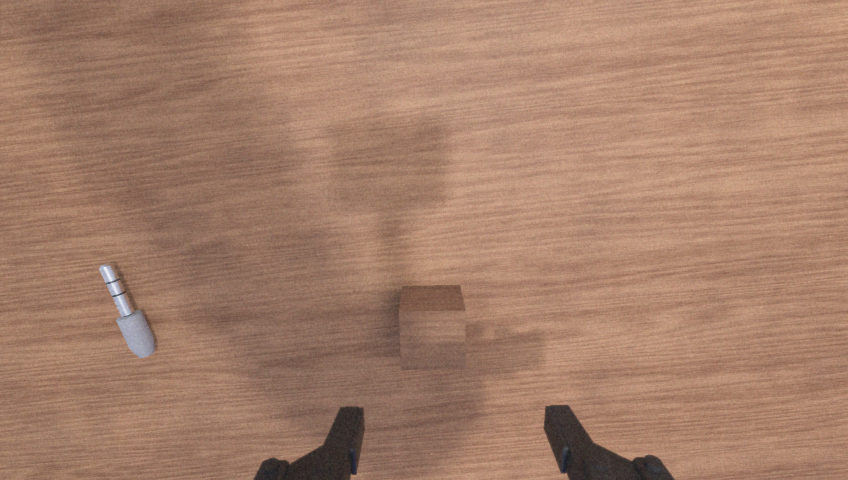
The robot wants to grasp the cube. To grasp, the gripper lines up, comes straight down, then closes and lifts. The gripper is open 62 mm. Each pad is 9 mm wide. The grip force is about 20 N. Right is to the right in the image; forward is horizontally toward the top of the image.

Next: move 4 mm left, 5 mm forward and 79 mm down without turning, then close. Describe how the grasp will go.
It's held firmly, and lifts cleanly.

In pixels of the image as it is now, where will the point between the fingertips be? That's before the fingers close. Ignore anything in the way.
(435, 306)

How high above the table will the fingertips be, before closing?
13 mm
